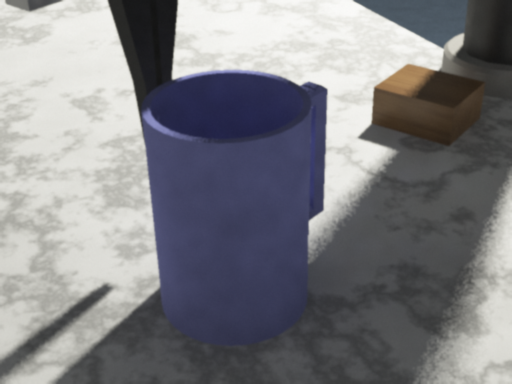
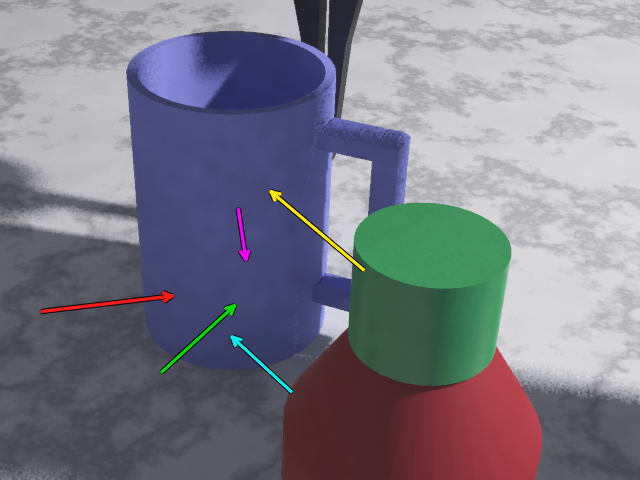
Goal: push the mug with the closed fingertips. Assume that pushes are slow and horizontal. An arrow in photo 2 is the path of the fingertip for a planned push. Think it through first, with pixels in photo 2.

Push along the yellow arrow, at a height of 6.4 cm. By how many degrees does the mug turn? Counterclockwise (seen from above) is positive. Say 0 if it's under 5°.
Center of mass: (249, 217)
Path: (363, 269) to (271, 191)
The line of the push goes through the center of mass.
That leaves almost no lever to turn it.
Answer: 0
